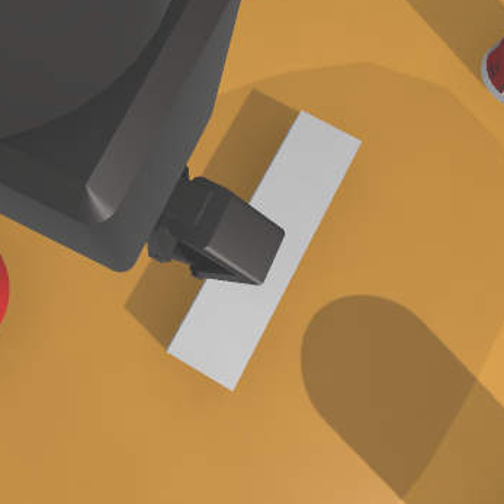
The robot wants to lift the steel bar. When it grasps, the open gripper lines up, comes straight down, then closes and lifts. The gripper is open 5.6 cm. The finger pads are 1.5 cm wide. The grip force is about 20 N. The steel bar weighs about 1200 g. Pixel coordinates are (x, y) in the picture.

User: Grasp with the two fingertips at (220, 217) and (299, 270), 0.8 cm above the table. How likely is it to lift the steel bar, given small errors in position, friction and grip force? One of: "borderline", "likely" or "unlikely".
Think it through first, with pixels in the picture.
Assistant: Way in: clear.
The fingers overlap it by 1.5 cm from their tips.
Width at the pads: 4.0 cm
Once gripped, the pads press on it about 5° from head-on.
Weight: about 1200 g
Center of mass: (264, 244), 0.1 cm horizontally from the middle of where it's gripped
The pads can hold that.
Answer: likely
